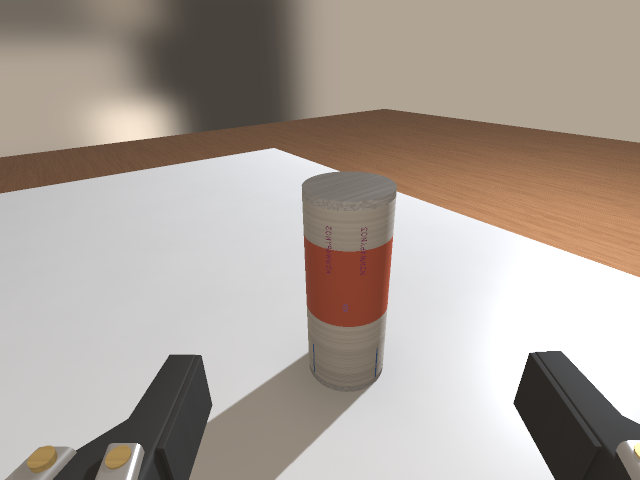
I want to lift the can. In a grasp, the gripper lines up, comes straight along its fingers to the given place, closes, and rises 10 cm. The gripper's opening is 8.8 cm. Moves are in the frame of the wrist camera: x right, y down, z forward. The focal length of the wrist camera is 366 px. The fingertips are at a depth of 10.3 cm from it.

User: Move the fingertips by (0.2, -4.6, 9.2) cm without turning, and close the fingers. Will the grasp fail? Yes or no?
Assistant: Yes

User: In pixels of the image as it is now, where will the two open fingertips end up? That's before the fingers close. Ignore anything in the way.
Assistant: (263, 228) and (428, 226)

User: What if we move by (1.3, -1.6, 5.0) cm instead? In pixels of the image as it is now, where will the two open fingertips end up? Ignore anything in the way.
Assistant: (275, 297) and (485, 294)

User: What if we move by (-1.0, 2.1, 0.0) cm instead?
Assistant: (171, 453) and (483, 451)

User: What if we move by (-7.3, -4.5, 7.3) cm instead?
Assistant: (104, 228) and (285, 225)

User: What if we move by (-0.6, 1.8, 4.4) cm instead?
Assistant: (225, 384) and (444, 383)

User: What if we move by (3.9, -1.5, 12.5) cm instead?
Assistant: (330, 279) and (471, 277)

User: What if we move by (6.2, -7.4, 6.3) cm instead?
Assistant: (386, 166) and (581, 162)
